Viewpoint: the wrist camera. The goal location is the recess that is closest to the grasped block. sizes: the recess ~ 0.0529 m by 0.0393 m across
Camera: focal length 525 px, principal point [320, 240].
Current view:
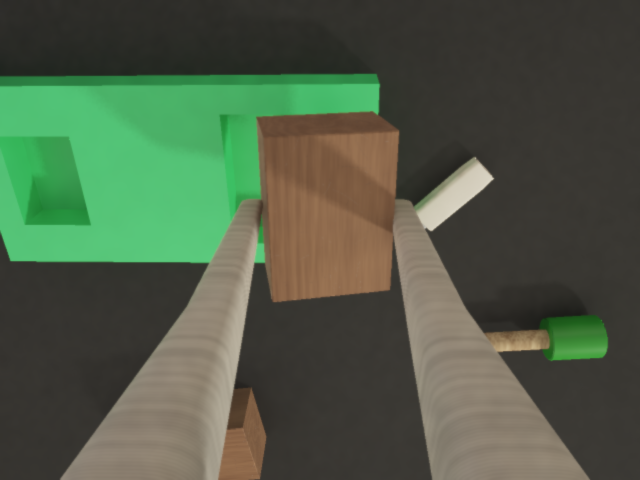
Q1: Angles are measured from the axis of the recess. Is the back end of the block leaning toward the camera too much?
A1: Yes
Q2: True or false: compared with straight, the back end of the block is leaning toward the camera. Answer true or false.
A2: true
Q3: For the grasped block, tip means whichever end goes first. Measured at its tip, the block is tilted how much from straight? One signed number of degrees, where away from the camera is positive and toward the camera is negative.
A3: +6°
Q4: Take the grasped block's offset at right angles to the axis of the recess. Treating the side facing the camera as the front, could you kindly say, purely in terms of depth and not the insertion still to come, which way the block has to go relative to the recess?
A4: Toward the back
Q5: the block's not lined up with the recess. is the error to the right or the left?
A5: to the right
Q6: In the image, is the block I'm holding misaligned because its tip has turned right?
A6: No
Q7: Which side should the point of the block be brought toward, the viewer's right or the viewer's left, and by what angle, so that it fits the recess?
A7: The viewer's right, 11°
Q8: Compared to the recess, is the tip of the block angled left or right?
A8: Left.
